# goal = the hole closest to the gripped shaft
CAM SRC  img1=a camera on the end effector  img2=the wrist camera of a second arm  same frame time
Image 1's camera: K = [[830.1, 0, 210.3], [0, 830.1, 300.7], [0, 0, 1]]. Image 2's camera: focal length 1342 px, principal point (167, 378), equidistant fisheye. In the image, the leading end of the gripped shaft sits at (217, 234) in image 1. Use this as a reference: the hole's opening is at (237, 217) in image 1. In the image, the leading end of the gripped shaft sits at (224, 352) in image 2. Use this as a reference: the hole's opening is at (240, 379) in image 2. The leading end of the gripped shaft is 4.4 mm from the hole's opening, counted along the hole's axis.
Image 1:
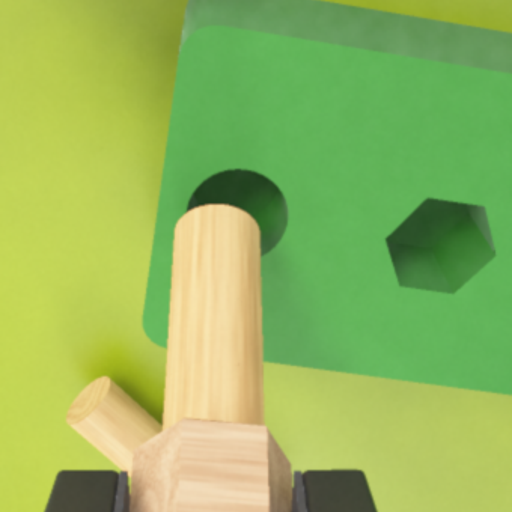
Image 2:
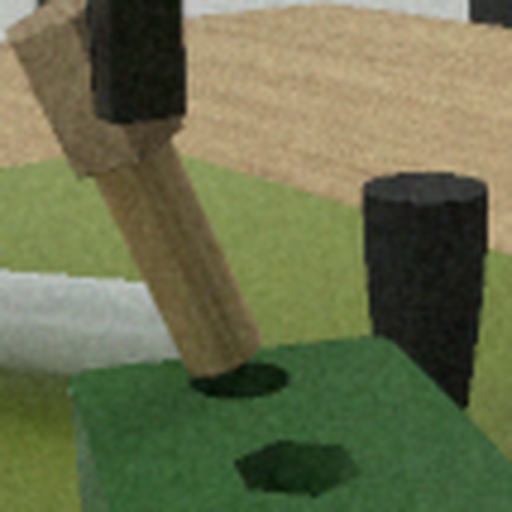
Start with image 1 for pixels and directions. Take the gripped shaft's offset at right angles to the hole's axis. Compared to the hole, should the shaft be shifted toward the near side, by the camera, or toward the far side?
Toward the near side, 1 mm.

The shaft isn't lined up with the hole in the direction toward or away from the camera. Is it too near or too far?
Too far
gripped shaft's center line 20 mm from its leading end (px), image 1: (215, 325)
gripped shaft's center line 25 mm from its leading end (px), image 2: (169, 236)
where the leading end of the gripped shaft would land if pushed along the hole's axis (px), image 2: (225, 374)
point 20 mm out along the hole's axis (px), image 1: (240, 269)
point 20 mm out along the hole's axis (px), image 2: (235, 274)
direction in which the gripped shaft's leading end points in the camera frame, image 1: [0.02, -0.78, 0.62]
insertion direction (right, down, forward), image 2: [0.06, 0.93, 0.37]

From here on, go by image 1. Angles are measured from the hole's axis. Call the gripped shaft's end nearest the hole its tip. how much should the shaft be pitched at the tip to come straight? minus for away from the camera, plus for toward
-21°

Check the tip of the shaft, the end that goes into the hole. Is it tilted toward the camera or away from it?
Toward the camera

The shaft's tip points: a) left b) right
b

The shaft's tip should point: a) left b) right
a
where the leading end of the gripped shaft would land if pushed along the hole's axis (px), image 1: (217, 224)
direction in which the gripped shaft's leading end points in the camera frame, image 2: [0.40, 0.80, 0.44]
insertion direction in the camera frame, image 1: [0.00, -0.50, 0.86]
